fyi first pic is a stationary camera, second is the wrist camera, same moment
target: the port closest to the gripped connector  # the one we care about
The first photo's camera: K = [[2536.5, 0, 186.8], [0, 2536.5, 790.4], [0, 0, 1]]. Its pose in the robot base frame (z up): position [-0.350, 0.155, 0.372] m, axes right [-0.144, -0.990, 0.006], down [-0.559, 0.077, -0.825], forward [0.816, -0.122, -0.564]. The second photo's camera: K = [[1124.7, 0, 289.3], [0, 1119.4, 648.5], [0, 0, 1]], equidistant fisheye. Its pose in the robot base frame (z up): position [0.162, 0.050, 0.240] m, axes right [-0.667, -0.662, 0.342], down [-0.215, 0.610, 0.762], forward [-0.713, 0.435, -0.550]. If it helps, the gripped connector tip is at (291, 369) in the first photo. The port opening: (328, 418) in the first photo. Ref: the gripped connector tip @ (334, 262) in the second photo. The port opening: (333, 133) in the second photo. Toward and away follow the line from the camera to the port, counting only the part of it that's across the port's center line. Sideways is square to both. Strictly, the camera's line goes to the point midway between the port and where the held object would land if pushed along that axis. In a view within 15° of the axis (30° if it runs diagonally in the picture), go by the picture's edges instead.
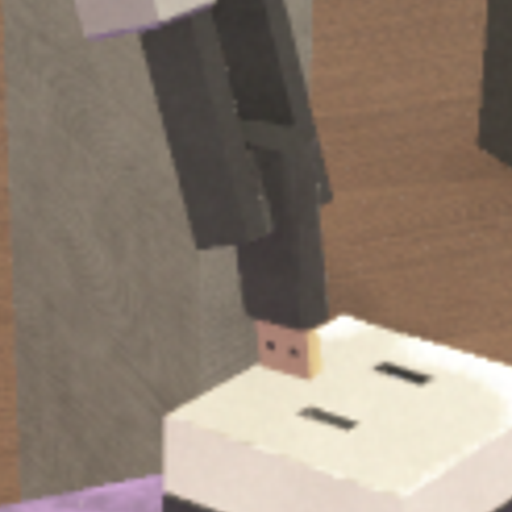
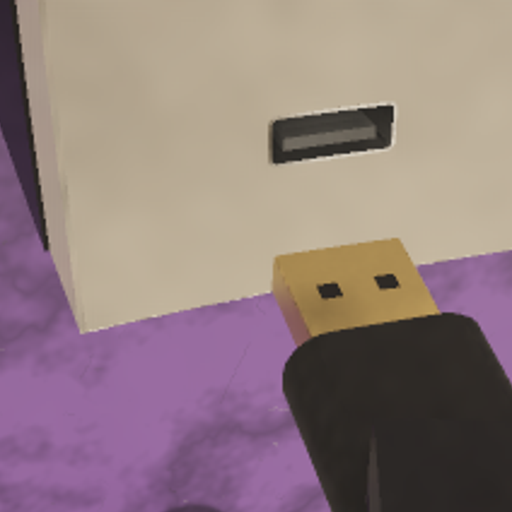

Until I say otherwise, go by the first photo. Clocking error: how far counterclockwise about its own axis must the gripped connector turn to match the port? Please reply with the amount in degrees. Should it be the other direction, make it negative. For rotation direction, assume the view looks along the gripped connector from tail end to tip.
0

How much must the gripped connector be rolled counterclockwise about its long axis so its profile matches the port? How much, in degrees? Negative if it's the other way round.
0

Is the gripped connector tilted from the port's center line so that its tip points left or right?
Right

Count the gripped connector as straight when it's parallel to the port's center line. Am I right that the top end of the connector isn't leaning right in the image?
Yes

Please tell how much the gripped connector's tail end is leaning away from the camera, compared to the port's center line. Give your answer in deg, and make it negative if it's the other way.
-6

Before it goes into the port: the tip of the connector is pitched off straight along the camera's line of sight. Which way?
Away from the lens

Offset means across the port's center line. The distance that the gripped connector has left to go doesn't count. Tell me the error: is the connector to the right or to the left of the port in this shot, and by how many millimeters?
To the left, 7.5 millimeters

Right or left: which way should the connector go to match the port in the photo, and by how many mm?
Right, 7.5 mm

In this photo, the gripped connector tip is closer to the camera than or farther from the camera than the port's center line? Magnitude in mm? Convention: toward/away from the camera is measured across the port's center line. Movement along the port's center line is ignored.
3.2 mm closer

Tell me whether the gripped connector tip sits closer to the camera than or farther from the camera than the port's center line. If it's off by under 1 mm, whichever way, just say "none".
Closer
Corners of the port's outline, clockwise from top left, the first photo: (295, 414), (309, 405), (361, 423), (346, 431)
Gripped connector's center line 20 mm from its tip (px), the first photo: (282, 277)
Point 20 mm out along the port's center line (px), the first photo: (331, 325)
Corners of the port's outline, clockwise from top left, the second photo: (272, 120), (394, 103), (390, 147), (271, 165)
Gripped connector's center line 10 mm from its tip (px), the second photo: (372, 338)
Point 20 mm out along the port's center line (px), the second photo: (421, 238)
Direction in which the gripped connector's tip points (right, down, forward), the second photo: [-0.30, -0.85, 0.43]
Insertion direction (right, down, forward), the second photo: [-0.34, -0.76, 0.55]
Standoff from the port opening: 11.9 mm
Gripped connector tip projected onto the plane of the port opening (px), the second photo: (290, 199)
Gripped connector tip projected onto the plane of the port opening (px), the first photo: (290, 424)
